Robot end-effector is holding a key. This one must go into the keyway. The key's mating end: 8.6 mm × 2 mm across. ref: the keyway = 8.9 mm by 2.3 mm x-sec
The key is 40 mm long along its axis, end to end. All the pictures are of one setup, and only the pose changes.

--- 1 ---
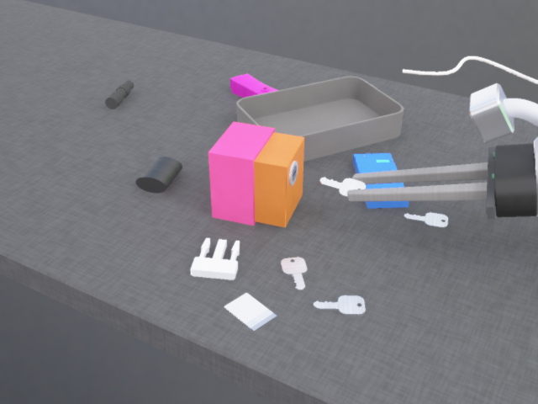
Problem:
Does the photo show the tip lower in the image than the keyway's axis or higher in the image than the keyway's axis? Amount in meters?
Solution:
Lower, 0.0017 m
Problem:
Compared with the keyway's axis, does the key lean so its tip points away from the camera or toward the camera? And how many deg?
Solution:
Away, 1°
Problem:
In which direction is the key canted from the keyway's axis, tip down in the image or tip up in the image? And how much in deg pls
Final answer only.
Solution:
Up, 6°

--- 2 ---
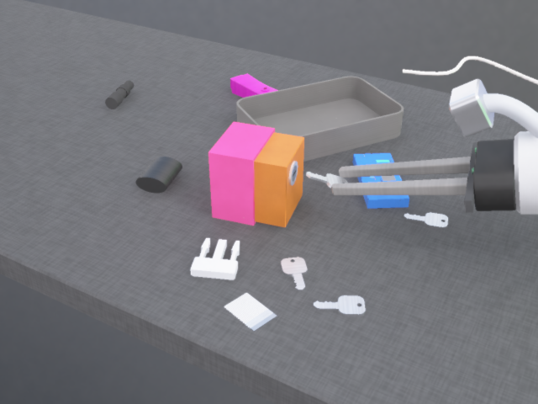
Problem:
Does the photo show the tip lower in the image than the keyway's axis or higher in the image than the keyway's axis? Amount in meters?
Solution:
Higher, 0.0015 m
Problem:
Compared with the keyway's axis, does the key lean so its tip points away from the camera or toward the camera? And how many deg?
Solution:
Toward, 29°
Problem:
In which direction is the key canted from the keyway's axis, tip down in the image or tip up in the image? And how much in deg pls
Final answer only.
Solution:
Up, 6°

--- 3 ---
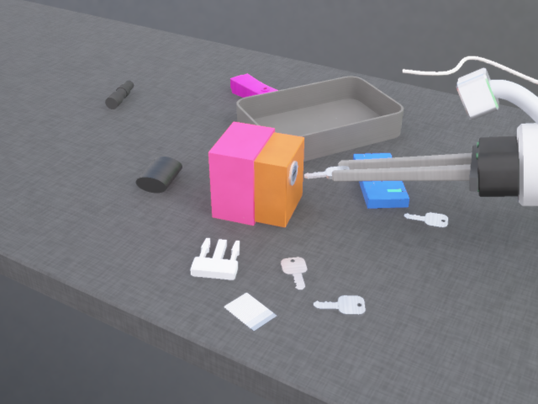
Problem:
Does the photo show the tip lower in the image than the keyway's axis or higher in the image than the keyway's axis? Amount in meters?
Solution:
Lower, 0.0009 m
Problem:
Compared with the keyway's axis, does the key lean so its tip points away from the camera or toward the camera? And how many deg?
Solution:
Toward, 10°
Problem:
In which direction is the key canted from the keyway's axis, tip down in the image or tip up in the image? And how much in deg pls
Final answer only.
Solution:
Down, 16°

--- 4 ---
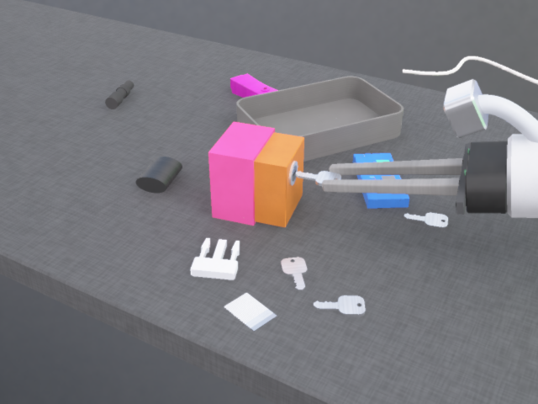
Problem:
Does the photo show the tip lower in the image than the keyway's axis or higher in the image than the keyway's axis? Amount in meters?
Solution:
0.0000 m
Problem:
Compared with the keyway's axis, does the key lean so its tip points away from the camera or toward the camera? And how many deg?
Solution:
0°
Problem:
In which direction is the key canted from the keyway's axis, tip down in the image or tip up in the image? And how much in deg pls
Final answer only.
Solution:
0°
